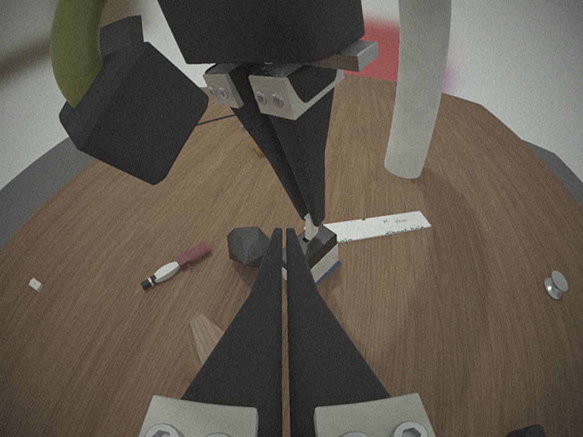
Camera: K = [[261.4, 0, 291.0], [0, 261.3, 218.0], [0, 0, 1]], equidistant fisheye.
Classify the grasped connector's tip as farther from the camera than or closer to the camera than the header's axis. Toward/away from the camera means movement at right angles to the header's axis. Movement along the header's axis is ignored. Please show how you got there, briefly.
Tip at (311, 235), header at (308, 236)
Gap along the axis ≈ 6.4 mm
Pushed straight in, it lands at (312, 239)
Its miss has a component of 3.4 px closer to the camera
Scale that way ≈ 1.04 px/mm
Offset = 3.4 / 1.04 = 3.3 mm
Answer: closer
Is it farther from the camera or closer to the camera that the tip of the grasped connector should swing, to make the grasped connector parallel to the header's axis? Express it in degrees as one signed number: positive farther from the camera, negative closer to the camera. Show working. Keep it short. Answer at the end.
Tip at (311, 235)
10 mm back along its center line: (312, 226)
If it were straight, that would be at (310, 227)
The difference has a component of 0.7 px farther from the camera
At about 1.08 px/mm, that's 0.7 / 1.08 = 0.6 mm
Its rear end leans asin(0.6 / 10) = 3° that way, so its tip points closer to the camera
Answer: +3
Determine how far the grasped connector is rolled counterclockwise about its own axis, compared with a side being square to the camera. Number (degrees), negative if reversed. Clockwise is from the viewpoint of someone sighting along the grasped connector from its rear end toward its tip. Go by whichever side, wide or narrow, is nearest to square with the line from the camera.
-33
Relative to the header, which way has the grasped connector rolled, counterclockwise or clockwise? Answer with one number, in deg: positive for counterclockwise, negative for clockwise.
+8
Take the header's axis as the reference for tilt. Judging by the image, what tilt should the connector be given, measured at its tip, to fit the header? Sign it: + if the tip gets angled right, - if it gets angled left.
8°
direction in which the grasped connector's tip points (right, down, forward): [0.02, 0.69, 0.73]
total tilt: 9 degrees
